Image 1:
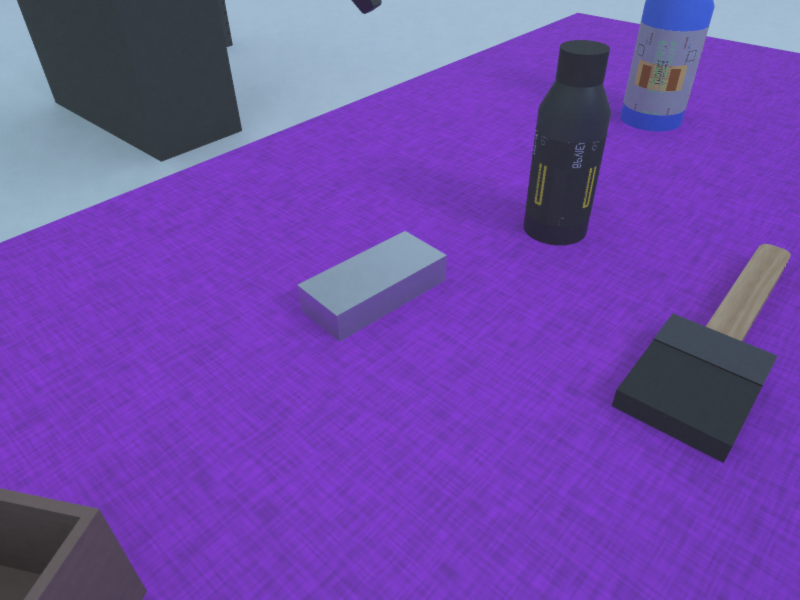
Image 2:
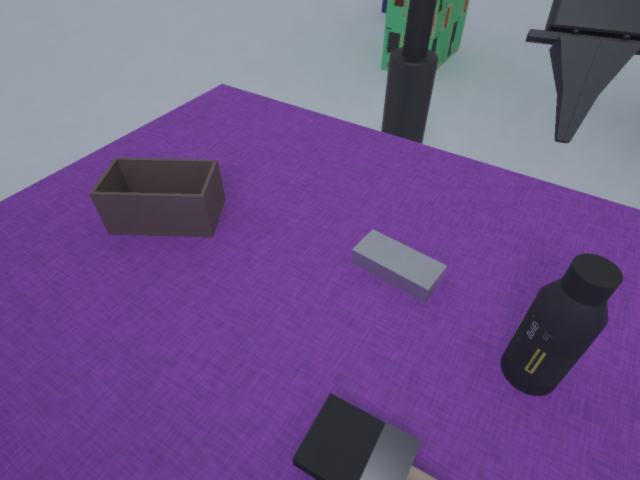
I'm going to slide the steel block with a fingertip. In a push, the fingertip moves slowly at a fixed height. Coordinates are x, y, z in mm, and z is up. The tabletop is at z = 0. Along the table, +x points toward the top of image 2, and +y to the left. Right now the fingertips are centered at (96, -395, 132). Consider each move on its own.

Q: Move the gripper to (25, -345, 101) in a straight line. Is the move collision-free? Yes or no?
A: Yes

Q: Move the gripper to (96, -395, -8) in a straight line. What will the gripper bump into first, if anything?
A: The table

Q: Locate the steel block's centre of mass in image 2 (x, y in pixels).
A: (397, 264)

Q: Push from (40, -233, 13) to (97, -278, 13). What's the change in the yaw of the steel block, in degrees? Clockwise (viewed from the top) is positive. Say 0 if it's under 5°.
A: 55

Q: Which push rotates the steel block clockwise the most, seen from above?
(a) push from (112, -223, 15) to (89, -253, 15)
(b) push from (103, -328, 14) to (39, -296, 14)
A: (b)

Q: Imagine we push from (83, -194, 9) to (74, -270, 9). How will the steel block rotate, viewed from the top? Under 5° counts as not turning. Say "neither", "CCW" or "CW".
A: CW

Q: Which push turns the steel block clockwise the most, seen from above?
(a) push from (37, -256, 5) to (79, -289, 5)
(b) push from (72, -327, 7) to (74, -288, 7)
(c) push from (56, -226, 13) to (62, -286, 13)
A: (b)

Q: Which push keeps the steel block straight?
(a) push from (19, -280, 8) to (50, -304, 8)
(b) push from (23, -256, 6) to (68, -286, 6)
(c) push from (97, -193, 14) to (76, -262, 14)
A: (c)

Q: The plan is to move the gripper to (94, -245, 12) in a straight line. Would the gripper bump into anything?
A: Yes
